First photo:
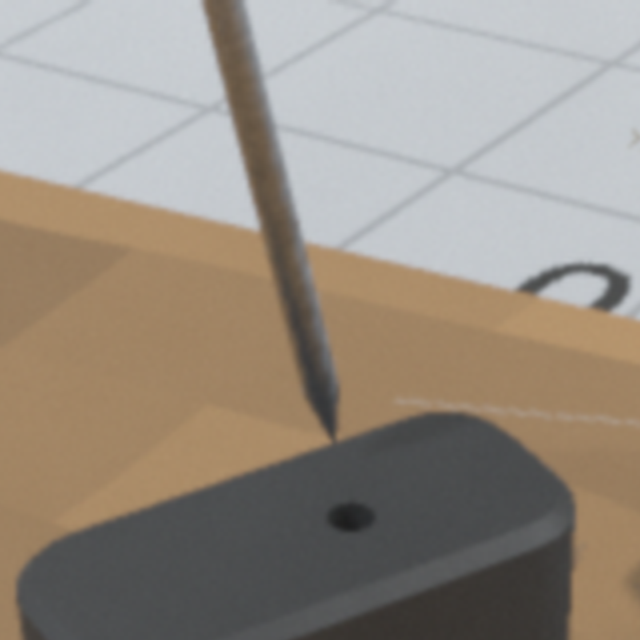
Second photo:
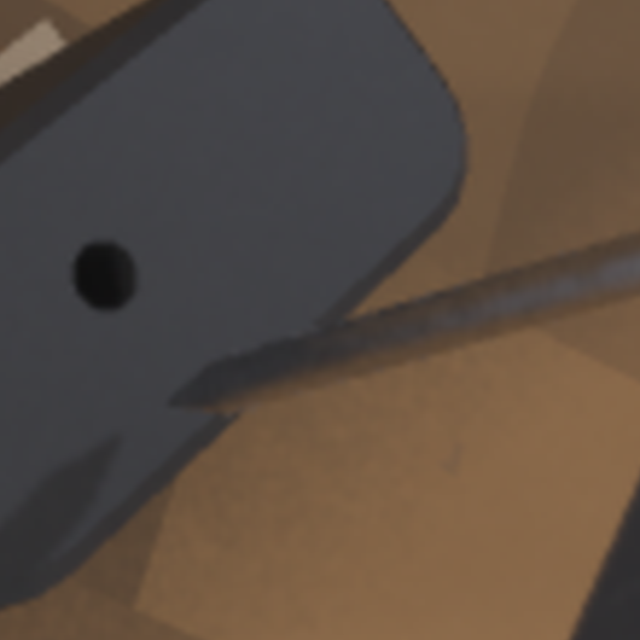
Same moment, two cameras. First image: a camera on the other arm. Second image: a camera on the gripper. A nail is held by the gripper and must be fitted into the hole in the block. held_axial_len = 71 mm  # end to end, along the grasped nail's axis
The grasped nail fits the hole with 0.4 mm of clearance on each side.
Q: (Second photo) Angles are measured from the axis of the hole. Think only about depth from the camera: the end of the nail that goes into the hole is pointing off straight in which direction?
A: Toward the camera
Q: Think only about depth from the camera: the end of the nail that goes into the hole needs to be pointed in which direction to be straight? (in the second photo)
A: Away from the camera
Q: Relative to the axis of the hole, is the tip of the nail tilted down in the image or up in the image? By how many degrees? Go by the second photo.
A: 4° up
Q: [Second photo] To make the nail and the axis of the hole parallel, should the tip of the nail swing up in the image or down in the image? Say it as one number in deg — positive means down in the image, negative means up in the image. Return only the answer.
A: 4
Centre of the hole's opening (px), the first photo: [350, 517]
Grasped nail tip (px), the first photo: [333, 440]
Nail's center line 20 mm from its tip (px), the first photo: [275, 208]
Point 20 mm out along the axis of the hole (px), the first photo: [344, 286]
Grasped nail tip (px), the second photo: [170, 402]
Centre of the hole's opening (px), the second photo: [105, 275]
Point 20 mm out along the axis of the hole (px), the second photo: [296, 184]
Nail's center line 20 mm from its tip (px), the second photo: [431, 325]
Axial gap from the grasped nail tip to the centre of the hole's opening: 2.1 mm
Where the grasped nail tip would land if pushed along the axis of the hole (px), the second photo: [150, 410]
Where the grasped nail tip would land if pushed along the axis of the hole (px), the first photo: [334, 462]
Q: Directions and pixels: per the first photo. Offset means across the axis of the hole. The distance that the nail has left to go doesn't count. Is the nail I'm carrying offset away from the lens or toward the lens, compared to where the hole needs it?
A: It's offset away from the lens.
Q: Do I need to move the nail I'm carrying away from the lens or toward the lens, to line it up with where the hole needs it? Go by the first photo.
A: I need to move it toward the lens.
